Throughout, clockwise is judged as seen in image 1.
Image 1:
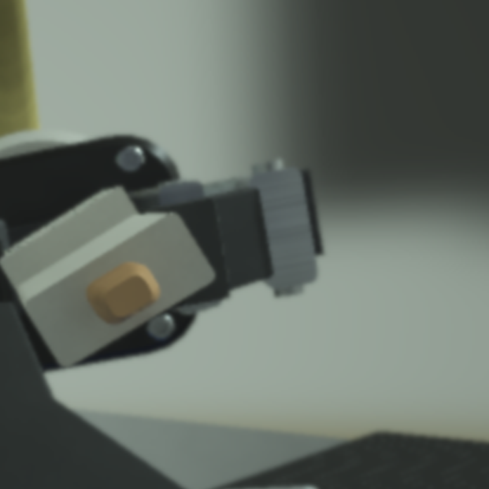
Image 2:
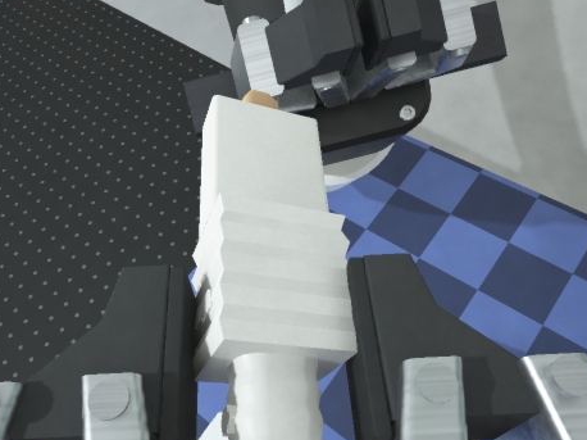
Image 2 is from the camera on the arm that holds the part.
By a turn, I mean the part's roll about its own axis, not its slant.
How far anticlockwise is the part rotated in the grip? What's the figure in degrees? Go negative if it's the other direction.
21
